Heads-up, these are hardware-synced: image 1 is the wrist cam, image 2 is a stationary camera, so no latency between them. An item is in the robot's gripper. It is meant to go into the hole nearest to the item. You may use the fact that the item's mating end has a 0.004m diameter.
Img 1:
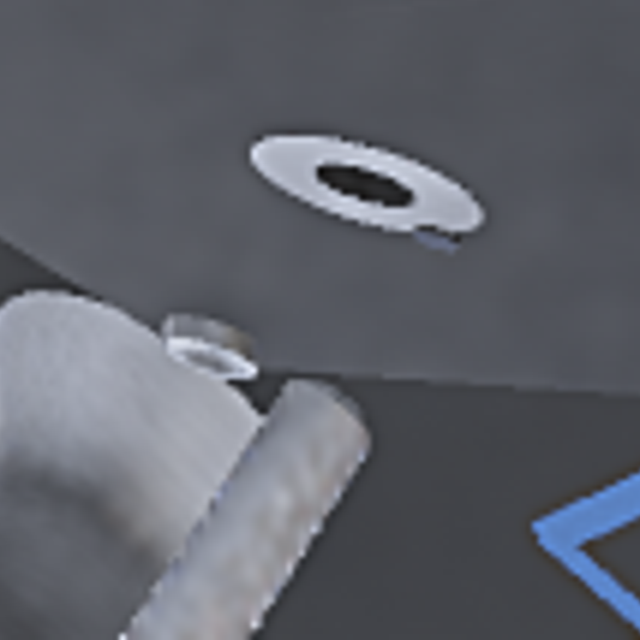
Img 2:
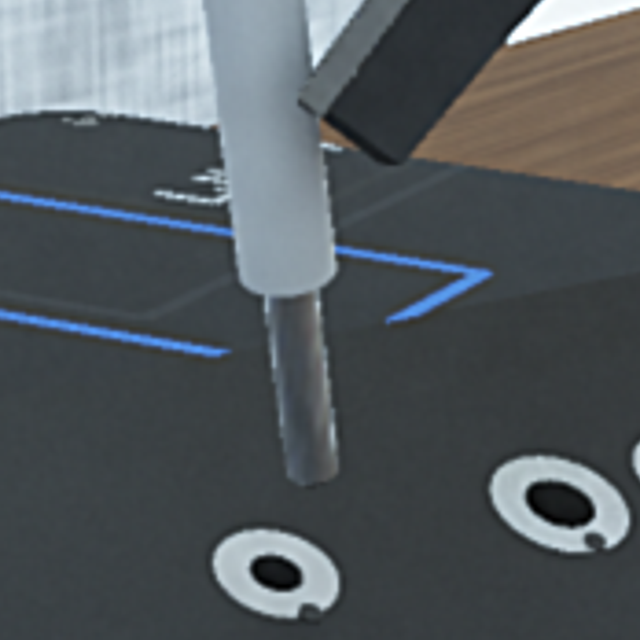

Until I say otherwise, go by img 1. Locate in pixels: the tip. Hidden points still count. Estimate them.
(337, 401)
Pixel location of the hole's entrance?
(365, 184)
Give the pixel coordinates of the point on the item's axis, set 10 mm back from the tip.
(208, 602)
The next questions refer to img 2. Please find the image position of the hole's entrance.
(276, 573)
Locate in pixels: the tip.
(313, 476)
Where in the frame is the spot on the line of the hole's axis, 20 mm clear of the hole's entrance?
(335, 375)
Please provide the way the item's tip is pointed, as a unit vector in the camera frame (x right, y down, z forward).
[0.07, 0.79, 0.62]
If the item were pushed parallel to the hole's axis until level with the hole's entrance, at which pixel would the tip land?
(285, 569)
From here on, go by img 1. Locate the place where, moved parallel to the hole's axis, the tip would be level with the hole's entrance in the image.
(379, 182)
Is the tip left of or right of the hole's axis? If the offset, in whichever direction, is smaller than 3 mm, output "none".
none
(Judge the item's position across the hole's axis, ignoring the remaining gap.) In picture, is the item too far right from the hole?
Yes
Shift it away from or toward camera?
Away
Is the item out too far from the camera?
No
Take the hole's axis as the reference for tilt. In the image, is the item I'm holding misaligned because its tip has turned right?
Yes
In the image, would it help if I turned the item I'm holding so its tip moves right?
No
